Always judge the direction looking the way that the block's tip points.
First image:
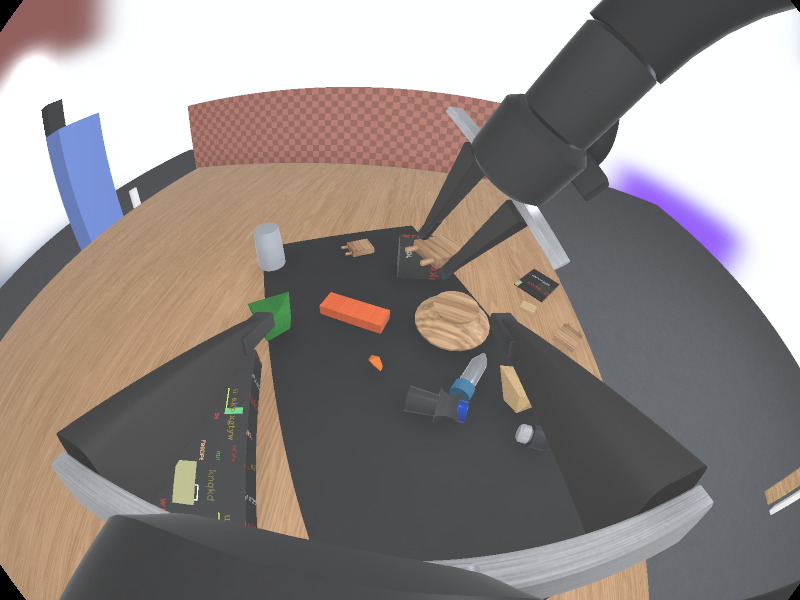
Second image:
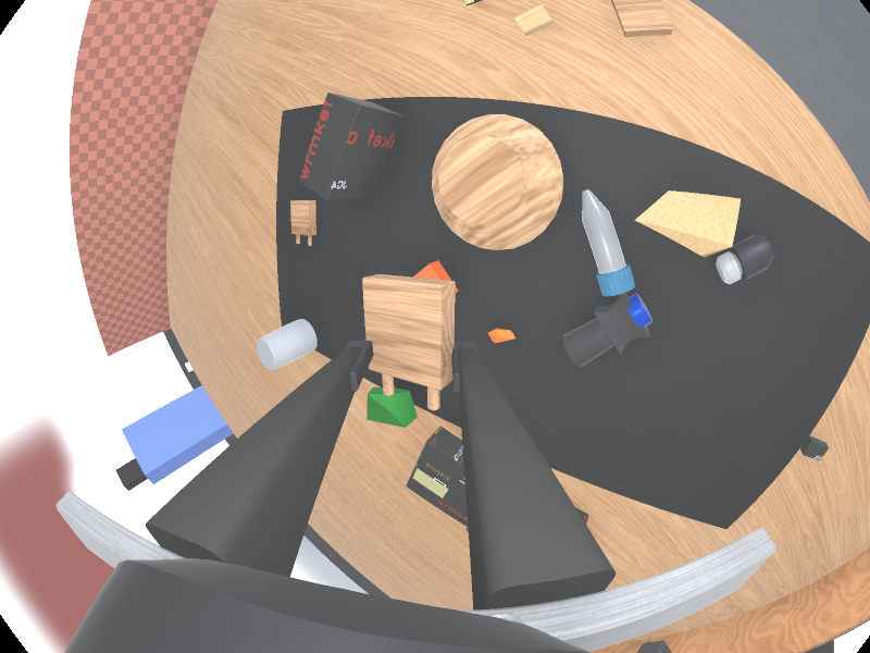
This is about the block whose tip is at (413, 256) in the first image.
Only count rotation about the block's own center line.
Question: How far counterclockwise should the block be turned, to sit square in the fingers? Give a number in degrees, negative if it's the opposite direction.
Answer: 29
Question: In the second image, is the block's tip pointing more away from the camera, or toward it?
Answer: away
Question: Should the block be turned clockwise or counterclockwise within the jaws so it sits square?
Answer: counterclockwise
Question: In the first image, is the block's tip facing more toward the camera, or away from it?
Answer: toward
